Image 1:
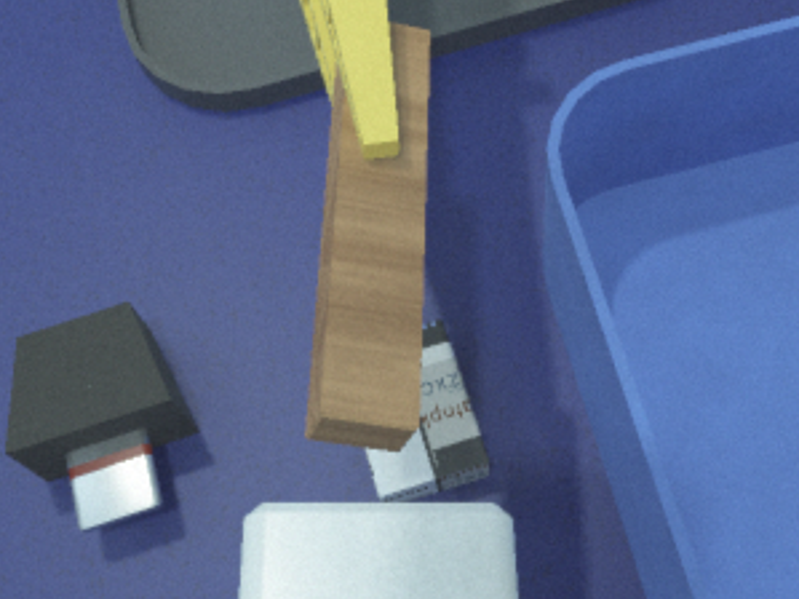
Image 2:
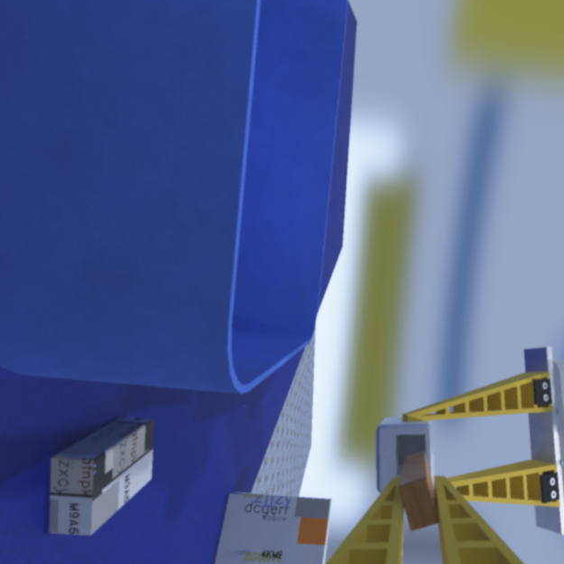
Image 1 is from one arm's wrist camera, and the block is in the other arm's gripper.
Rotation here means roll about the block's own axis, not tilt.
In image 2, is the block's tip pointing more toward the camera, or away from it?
away

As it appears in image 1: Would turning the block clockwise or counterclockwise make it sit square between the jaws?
counterclockwise

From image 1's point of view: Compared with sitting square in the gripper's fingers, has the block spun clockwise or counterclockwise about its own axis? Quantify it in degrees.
clockwise, 15°

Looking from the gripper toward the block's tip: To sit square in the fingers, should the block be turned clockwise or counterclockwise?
clockwise

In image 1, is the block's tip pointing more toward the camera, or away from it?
toward

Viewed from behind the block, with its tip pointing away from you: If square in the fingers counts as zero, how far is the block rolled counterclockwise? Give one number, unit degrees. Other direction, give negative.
15
